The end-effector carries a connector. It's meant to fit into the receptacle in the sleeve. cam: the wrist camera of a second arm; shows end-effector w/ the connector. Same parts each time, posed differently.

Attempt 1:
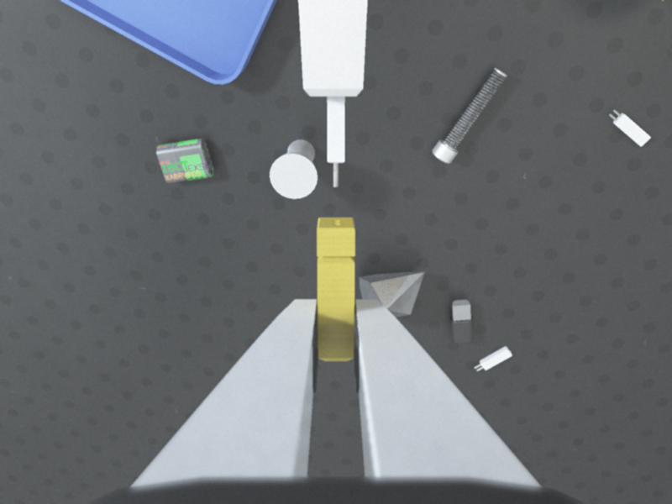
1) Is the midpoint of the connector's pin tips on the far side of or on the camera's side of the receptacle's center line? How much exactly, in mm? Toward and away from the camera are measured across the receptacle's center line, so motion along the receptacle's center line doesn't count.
0.0 mm

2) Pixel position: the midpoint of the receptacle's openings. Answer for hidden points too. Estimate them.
(336, 222)

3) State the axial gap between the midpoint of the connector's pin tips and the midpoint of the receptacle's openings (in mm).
10.6 mm

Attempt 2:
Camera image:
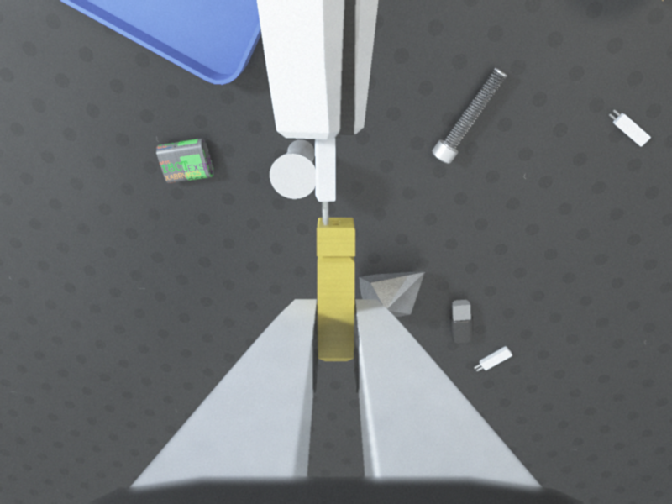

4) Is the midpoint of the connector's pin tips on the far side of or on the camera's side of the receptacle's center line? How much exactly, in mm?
Camera's side, 1.1 mm

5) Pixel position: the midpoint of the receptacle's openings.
(336, 222)

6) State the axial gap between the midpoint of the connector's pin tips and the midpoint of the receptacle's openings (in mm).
0.2 mm

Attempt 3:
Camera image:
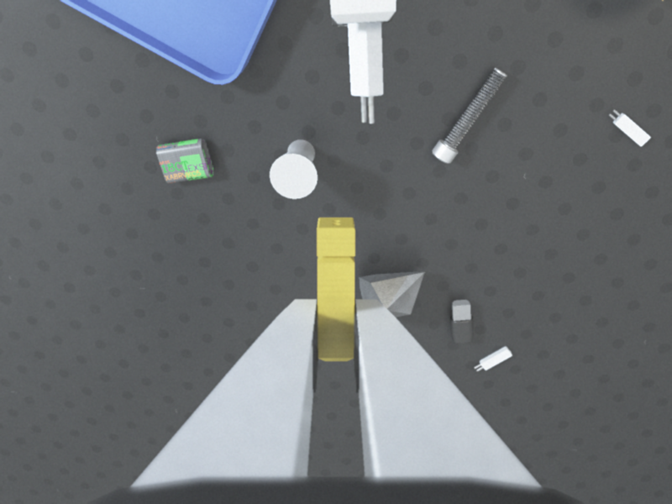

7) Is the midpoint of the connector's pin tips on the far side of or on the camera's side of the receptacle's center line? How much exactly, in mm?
Camera's side, 4.3 mm

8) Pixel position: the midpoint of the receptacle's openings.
(336, 222)

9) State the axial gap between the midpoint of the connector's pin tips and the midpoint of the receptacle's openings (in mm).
28.1 mm

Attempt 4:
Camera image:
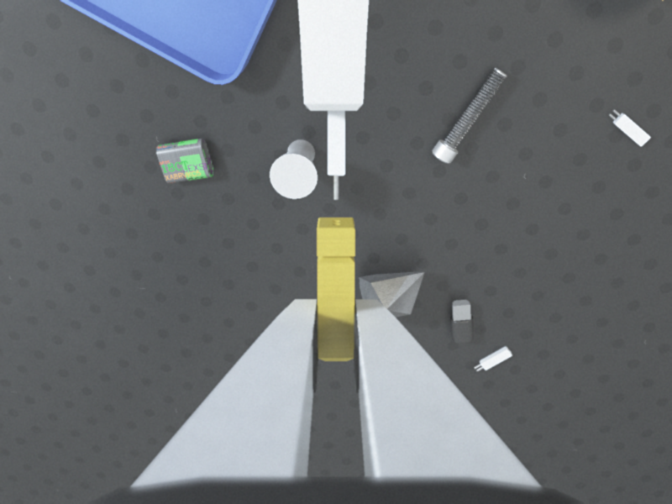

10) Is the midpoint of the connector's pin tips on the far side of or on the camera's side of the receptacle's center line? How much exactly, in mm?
Far side, 0.1 mm

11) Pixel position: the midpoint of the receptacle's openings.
(336, 222)

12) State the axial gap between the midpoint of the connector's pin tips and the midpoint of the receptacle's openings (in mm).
7.1 mm

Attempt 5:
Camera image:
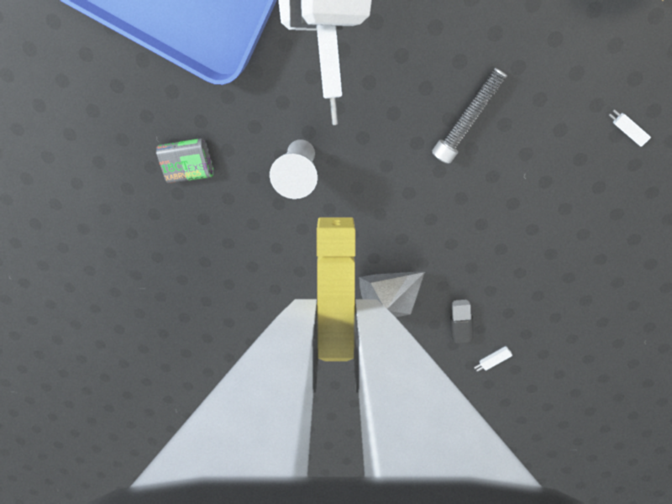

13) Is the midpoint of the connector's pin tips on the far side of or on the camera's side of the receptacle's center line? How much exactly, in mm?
Camera's side, 3.0 mm

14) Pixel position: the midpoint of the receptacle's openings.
(336, 222)

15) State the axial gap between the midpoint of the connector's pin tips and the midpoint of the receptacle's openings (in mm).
27.6 mm

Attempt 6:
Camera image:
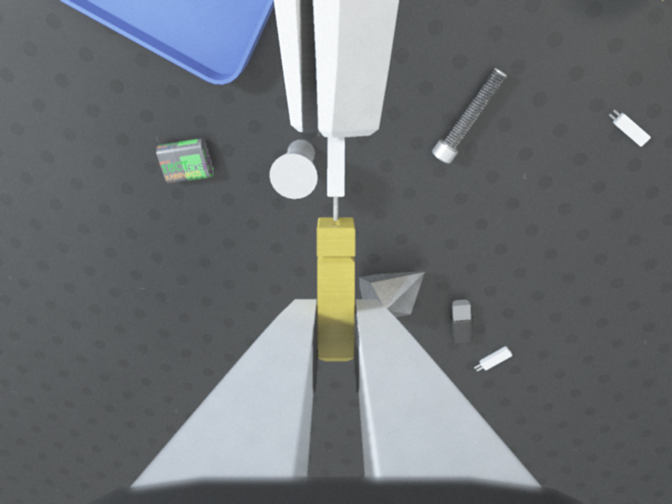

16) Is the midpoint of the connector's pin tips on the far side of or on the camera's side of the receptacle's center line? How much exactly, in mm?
Far side, 2.7 mm

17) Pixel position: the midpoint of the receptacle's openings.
(336, 222)

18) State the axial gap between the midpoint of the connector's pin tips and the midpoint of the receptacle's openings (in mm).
0.4 mm

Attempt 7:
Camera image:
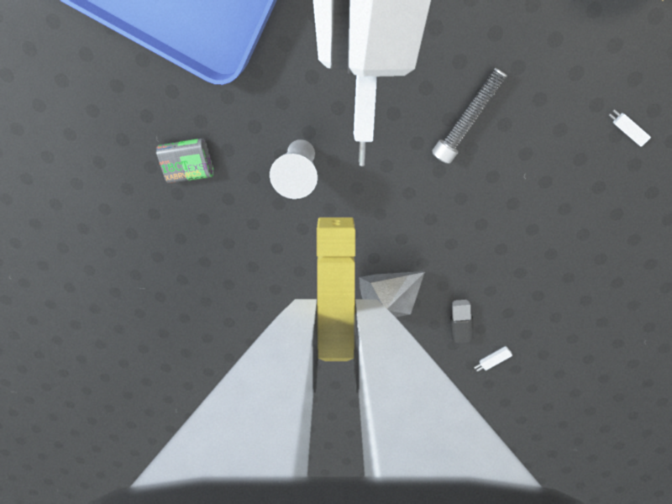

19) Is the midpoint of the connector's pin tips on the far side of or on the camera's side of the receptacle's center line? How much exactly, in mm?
Camera's side, 0.8 mm

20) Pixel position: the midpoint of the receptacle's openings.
(336, 222)

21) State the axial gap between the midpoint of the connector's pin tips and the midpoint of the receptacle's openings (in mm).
16.9 mm

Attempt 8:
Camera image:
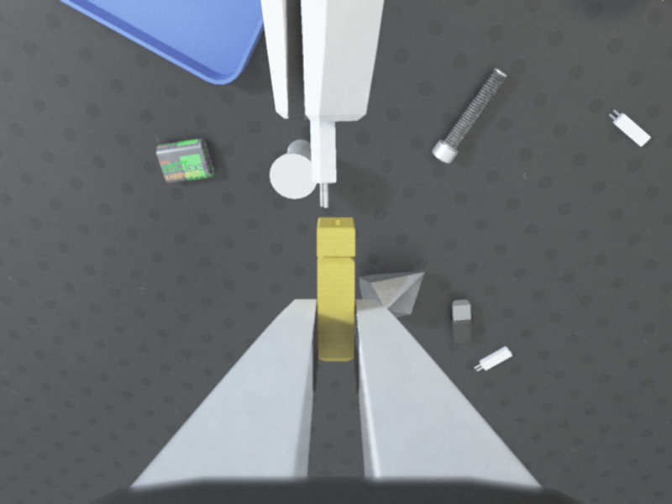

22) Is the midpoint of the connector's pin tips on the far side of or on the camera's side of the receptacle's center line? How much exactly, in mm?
Far side, 1.7 mm

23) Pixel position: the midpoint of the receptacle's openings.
(336, 222)

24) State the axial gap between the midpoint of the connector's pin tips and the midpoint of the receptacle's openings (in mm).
4.3 mm
